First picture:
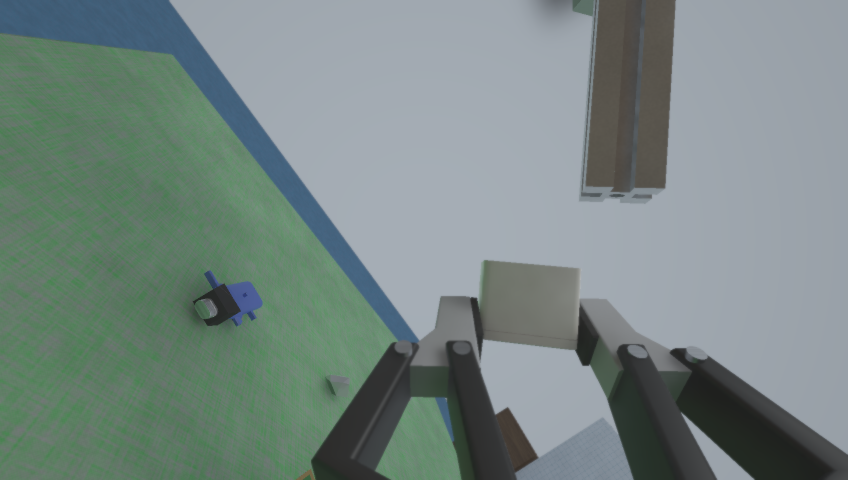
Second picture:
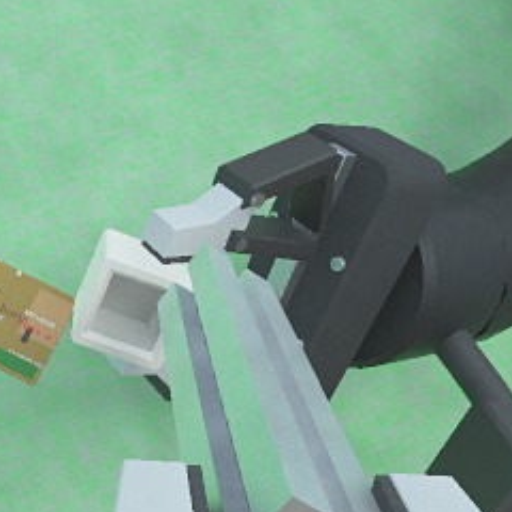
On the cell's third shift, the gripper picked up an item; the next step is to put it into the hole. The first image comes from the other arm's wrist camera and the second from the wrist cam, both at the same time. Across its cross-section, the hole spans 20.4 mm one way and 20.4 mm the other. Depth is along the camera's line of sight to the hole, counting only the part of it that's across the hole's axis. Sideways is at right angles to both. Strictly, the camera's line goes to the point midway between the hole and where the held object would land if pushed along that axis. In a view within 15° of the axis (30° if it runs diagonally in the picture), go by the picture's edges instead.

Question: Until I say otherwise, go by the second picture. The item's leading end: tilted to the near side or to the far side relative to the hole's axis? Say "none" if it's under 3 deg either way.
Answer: none
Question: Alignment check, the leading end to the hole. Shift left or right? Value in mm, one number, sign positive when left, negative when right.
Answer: 22.1
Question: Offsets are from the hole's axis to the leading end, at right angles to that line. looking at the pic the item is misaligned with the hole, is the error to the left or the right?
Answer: to the right
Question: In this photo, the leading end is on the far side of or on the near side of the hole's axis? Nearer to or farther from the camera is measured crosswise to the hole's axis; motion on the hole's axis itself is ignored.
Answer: Near side
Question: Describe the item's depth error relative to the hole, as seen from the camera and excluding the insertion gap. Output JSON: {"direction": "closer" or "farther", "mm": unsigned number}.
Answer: {"direction": "closer", "mm": 14.9}
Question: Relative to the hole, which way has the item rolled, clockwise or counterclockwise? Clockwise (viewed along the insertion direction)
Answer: Clockwise
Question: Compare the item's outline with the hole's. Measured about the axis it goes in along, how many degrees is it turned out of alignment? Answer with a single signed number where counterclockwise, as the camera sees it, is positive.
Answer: -12 degrees
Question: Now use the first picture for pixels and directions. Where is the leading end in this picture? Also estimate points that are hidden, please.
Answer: (616, 195)
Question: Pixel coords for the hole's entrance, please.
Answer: (525, 265)
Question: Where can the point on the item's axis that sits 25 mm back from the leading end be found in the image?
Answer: (622, 117)
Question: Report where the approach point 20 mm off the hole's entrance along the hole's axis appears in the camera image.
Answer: (529, 208)
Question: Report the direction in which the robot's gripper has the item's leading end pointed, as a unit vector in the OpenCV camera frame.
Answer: [-0.11, 0.99, -0.08]
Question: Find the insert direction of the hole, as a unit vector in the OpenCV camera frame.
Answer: [-0.09, 0.99, -0.08]
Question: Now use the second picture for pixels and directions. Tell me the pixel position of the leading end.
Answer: (212, 293)
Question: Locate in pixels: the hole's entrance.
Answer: (132, 316)
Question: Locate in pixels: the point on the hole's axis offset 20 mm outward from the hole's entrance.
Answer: (135, 350)
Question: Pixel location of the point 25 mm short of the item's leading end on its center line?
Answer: (227, 341)
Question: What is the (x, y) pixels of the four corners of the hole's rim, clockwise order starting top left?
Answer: (113, 275), (179, 298), (151, 355), (87, 333)
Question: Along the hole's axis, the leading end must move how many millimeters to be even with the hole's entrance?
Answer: 23.6 mm
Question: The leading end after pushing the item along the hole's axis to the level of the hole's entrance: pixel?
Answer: (202, 257)
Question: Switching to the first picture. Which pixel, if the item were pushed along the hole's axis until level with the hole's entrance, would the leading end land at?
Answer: (613, 271)
